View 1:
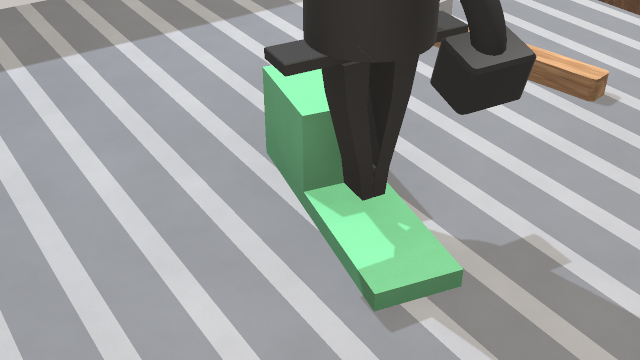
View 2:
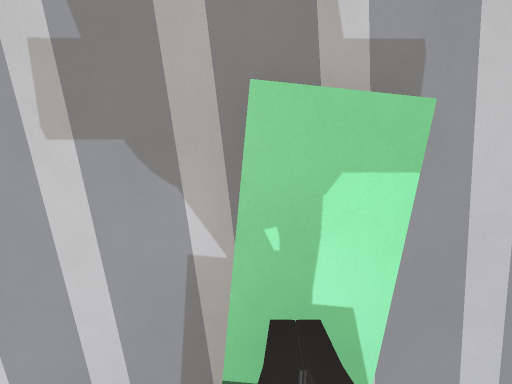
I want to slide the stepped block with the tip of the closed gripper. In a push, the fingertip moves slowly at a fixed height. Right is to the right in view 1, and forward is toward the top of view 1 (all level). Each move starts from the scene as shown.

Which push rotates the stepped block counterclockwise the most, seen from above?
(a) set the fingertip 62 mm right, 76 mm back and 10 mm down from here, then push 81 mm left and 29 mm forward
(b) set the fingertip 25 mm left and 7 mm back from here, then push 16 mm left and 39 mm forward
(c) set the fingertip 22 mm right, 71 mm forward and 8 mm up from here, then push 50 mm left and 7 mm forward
(c)

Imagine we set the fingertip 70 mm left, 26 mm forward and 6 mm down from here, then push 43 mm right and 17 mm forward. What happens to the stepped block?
It slides, and turns clockwise by about 20° (seen from above).

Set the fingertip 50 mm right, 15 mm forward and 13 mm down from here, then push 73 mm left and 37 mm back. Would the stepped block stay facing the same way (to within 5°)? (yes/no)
no

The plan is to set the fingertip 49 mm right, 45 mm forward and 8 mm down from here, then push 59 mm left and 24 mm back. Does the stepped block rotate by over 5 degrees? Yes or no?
Yes

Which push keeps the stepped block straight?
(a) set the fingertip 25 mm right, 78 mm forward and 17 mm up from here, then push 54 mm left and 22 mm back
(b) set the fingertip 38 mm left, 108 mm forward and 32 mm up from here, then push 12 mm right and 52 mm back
(b)
